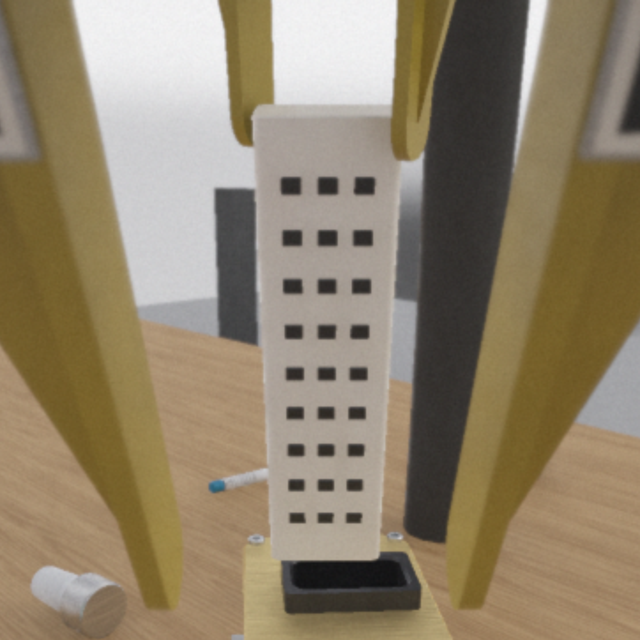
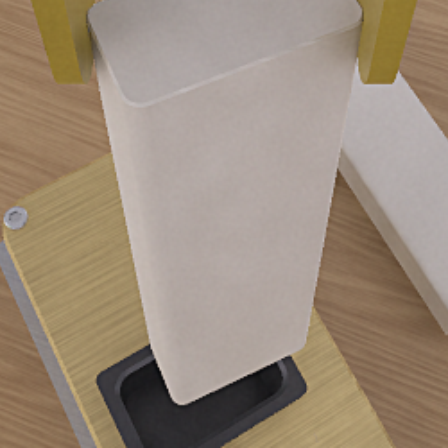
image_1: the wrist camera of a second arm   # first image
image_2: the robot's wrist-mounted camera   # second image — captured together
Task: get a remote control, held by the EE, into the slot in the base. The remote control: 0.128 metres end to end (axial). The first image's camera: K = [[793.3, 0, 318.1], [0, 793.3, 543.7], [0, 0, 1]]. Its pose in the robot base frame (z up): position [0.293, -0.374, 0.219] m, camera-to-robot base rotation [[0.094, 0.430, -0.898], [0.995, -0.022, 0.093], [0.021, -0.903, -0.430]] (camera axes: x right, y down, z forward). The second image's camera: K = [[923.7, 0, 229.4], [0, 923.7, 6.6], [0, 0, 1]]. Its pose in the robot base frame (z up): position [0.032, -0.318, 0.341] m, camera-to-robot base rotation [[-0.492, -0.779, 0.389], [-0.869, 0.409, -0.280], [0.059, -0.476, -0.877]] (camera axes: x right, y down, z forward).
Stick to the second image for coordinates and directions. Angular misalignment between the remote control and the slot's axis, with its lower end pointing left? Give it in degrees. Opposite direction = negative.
-3
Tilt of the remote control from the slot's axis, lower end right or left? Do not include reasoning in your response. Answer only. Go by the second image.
Right
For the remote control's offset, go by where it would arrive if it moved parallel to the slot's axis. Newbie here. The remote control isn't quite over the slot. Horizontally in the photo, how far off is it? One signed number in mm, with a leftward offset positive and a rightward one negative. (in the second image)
-5.8 mm
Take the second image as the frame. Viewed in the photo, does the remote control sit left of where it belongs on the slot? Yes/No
No
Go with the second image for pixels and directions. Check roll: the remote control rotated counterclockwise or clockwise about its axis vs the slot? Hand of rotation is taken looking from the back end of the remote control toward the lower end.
Clockwise
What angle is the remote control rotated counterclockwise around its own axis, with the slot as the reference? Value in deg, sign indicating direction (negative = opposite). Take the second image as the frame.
-5
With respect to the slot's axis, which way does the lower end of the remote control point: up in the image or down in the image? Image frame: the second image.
Down
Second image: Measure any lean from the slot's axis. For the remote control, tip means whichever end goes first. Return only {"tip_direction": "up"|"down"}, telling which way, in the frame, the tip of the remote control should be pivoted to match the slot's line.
{"tip_direction": "up"}
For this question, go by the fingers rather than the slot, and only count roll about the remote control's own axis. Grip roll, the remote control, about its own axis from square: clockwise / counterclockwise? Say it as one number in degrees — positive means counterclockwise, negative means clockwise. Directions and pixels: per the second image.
25
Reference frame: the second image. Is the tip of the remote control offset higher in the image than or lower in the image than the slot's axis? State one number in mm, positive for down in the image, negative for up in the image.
-8.2
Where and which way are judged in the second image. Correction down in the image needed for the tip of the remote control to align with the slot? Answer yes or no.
Yes
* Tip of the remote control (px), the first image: x=325, y=543
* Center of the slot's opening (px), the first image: x=348, y=571
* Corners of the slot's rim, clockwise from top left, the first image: x=291, y=558, x=397, y=556, x=409, y=585, x=295, y=588
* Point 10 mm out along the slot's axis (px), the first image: x=350, y=545
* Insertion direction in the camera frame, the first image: [-0.02, 0.90, 0.43]
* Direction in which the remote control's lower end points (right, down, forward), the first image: [0.00, 0.80, 0.59]
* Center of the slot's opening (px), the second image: x=202, y=383
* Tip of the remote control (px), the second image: x=228, y=341
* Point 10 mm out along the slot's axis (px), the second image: x=203, y=378
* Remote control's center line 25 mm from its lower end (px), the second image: x=227, y=301
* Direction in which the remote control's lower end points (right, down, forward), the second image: [0.00, 0.63, 0.78]
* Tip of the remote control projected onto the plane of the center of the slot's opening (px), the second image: x=225, y=349
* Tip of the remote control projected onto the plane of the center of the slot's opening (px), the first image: x=324, y=578
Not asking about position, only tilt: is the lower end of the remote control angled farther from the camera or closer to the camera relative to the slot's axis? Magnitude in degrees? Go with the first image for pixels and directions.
11° farther
